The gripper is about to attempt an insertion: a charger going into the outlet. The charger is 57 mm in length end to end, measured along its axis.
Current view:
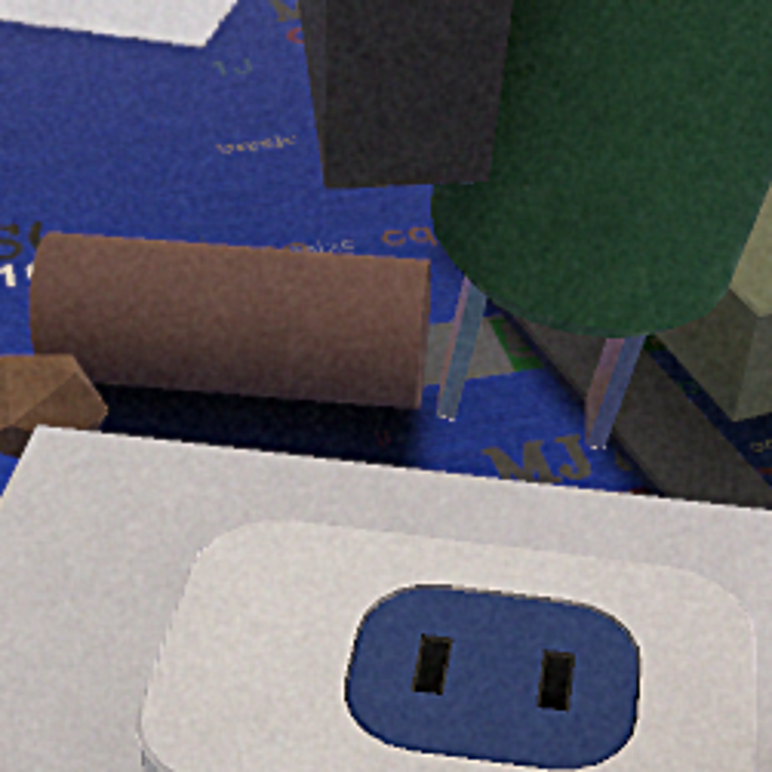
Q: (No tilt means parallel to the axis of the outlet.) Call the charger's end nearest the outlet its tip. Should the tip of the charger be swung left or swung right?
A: It should be swung right.
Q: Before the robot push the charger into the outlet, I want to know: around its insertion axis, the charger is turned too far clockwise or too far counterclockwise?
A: Too far counterclockwise
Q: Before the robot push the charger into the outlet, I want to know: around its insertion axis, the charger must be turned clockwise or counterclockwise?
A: Clockwise
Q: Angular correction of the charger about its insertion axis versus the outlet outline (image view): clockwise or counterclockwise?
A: clockwise
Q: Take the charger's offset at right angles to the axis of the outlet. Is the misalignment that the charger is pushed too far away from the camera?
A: No
